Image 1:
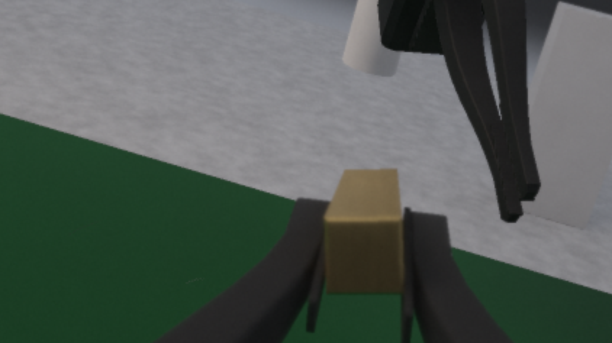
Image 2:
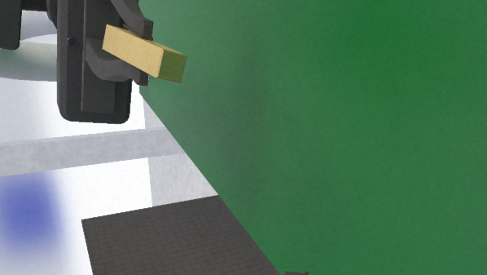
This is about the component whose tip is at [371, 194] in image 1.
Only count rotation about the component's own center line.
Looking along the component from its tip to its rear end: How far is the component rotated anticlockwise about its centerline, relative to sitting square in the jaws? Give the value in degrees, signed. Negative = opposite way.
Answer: -8
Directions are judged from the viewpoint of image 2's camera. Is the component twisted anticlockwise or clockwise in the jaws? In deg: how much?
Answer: Clockwise, 8°
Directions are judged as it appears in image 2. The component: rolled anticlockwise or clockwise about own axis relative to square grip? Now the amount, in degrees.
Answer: Clockwise, 8°
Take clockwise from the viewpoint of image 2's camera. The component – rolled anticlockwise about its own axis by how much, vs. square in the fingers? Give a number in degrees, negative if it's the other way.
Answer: -8
